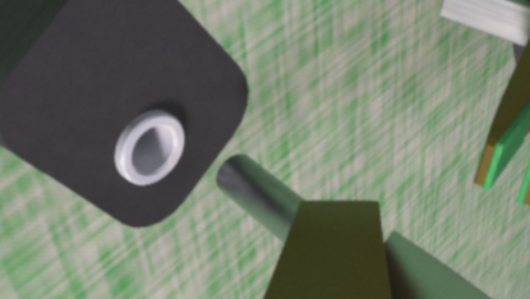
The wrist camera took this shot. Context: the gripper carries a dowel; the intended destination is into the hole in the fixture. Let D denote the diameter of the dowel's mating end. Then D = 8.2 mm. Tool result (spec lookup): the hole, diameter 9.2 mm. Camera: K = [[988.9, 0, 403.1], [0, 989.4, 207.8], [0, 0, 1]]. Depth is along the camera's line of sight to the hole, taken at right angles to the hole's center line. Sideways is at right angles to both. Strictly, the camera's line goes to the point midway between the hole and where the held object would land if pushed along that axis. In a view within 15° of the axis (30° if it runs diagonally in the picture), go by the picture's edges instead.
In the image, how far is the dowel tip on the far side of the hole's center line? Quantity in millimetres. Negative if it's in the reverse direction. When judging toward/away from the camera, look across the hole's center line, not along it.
10.8

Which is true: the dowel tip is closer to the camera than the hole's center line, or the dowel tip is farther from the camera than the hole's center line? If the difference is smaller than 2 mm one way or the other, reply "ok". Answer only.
Farther

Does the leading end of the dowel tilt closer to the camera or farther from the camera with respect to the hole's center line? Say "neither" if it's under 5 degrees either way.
Farther

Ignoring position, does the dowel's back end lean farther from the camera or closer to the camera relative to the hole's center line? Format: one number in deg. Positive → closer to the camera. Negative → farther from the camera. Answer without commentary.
6

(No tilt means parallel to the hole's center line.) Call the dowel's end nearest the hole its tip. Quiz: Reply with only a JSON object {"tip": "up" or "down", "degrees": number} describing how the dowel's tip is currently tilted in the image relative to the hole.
{"tip": "up", "degrees": 5}

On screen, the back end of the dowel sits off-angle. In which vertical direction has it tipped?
Down

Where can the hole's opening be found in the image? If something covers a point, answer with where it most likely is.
[154, 150]

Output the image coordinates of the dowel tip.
[234, 173]

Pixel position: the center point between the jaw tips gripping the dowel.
[343, 246]

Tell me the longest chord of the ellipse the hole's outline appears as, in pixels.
52 px

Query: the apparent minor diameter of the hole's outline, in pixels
36 px

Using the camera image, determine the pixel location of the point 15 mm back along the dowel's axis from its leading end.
[282, 212]

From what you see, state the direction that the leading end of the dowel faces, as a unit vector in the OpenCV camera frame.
[-0.66, -0.47, 0.59]

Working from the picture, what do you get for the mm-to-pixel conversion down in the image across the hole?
5.6

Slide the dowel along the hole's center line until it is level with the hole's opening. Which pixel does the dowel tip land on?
[201, 152]

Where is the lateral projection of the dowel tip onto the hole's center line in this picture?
[188, 172]
